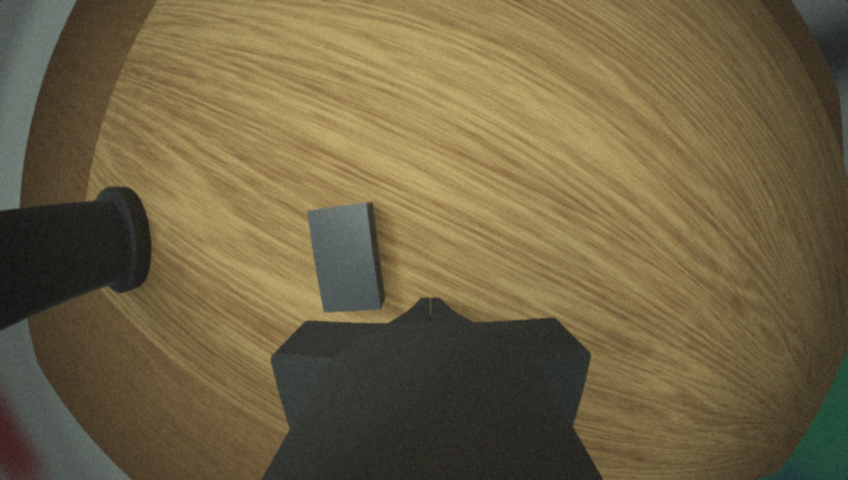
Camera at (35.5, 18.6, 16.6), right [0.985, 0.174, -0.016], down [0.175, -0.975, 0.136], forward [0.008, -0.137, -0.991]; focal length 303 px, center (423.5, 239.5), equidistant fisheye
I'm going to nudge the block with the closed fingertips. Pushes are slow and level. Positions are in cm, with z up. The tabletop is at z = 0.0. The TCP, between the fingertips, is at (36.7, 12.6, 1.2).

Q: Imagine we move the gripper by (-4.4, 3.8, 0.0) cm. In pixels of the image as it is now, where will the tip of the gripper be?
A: (360, 228)

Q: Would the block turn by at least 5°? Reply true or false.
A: true
